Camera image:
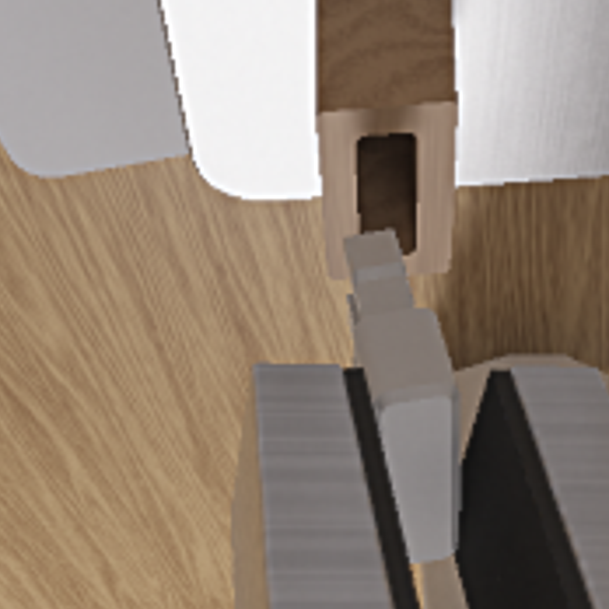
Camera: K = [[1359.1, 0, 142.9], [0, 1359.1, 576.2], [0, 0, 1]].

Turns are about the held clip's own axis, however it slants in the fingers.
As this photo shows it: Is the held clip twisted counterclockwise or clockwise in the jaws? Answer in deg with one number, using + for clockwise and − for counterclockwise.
-12
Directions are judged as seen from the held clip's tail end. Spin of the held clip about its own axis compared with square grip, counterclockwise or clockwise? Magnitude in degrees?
12 degrees counterclockwise
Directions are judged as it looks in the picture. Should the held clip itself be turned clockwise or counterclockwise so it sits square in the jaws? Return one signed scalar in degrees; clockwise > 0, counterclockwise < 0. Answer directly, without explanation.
12
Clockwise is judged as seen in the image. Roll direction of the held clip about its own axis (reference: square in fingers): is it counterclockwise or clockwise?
Counterclockwise
